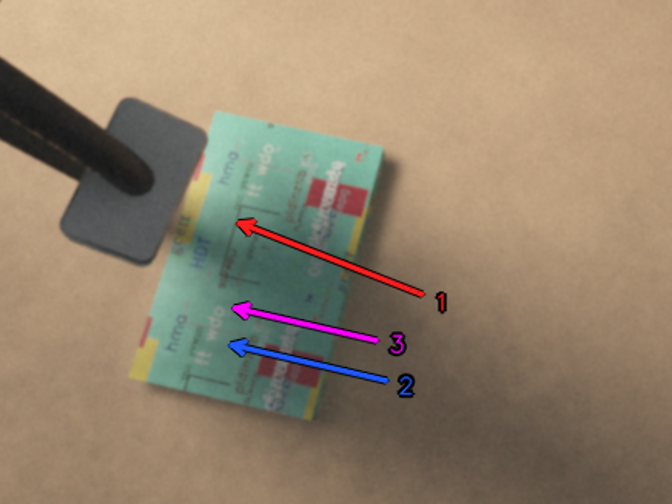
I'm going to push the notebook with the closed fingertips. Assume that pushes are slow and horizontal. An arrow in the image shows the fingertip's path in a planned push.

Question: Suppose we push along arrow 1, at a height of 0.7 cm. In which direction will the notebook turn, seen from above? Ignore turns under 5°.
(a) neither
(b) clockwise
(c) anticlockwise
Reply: c

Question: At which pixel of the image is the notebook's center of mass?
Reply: [263, 260]

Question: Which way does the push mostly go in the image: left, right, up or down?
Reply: left

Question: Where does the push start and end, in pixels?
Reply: From [421, 294] to [239, 223]
